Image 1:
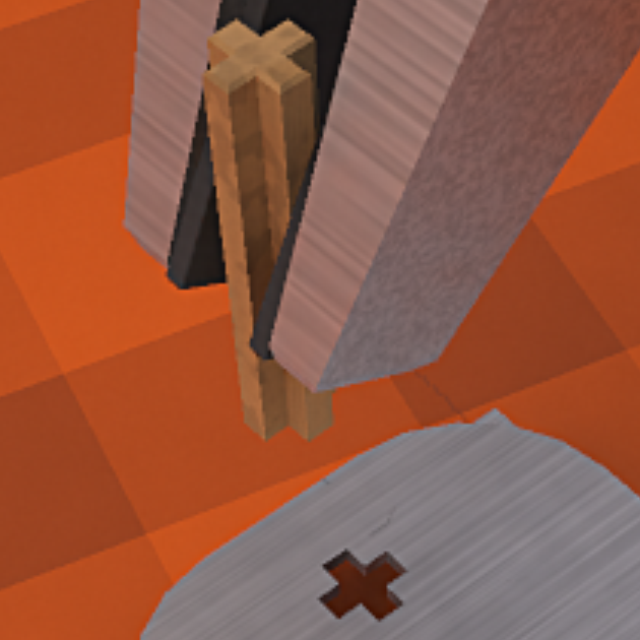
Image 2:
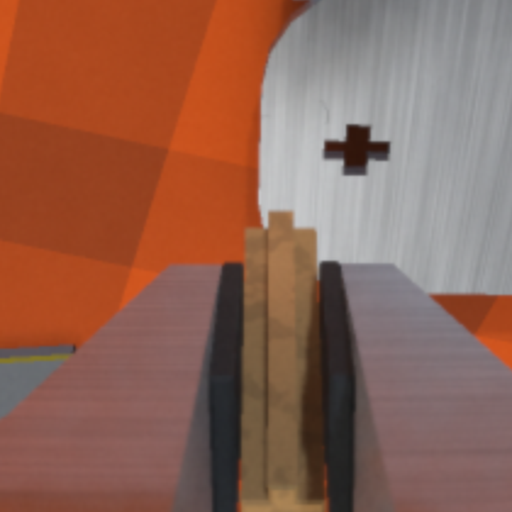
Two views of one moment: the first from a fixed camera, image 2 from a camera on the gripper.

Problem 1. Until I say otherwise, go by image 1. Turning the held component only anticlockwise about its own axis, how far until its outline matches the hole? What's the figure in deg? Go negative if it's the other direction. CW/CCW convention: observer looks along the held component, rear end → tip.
-2.0
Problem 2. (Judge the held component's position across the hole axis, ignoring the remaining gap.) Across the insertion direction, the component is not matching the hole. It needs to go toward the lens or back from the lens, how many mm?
Toward the lens, 8.5 mm.
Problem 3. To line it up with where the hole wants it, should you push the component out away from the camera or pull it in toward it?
Pull in
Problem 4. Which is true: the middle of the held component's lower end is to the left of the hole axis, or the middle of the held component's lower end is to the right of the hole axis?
left
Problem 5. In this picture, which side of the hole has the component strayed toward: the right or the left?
It has strayed toward the left.
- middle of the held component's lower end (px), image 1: (290, 409)
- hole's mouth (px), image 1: (362, 584)
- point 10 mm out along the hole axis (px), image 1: (360, 522)
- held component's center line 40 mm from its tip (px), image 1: (259, 64)
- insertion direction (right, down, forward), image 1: [0.05, 0.50, 0.87]
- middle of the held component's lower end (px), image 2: (280, 234)
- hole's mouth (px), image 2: (356, 150)
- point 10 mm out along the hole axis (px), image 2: (360, 200)
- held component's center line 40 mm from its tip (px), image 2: (282, 502)
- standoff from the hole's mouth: 16.8 mm
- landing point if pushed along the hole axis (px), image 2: (280, 147)
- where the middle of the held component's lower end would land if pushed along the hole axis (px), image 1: (299, 521)
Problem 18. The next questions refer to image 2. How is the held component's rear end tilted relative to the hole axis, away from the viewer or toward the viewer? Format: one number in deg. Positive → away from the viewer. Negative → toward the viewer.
0.5
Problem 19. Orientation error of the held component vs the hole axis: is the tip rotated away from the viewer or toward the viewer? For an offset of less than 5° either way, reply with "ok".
ok
